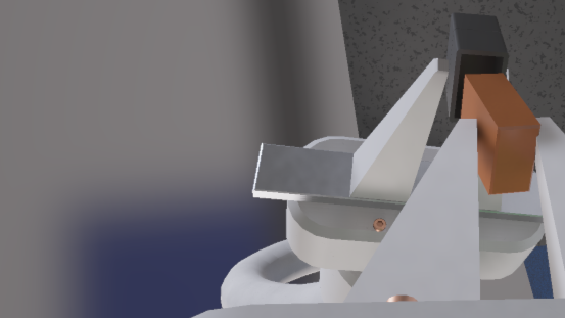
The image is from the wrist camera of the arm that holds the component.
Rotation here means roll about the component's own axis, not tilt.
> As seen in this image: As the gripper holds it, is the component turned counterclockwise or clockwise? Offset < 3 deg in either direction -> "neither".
Clockwise

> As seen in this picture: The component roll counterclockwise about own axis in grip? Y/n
No
